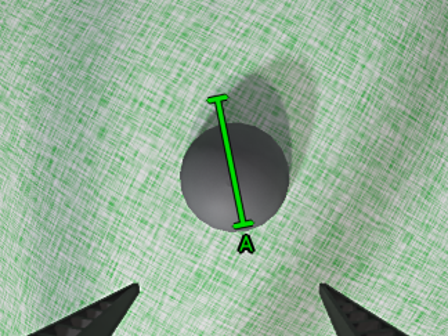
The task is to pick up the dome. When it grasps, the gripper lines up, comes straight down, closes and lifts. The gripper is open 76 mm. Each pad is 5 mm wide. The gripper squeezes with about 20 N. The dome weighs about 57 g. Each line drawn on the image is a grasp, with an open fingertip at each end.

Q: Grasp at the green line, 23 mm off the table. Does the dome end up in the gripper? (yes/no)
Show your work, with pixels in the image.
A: Open fingertips: [217, 98] and [243, 224]
Way in: a finger hits the dome at [244, 224].
Answer: no
